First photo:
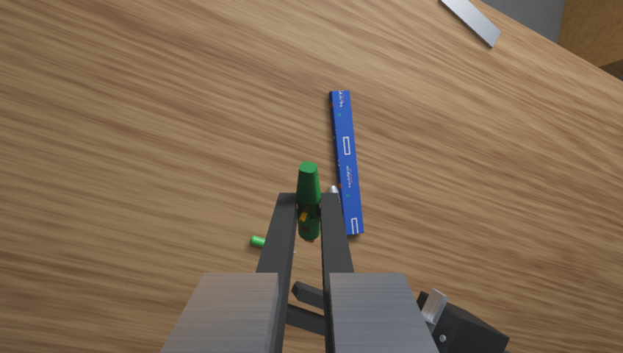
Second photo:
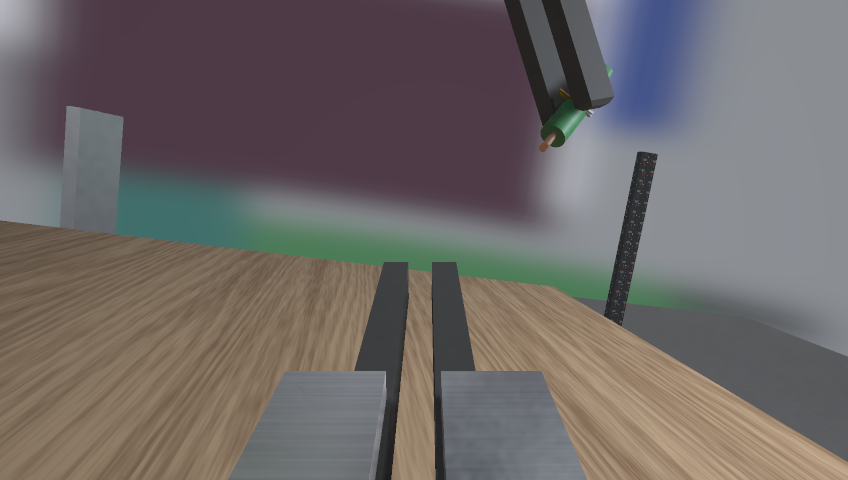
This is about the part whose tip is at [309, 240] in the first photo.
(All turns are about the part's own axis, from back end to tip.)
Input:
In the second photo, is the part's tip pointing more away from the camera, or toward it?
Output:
Toward
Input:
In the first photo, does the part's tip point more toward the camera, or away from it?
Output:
Away
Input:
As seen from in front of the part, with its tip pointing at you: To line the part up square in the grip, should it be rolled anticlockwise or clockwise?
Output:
Clockwise
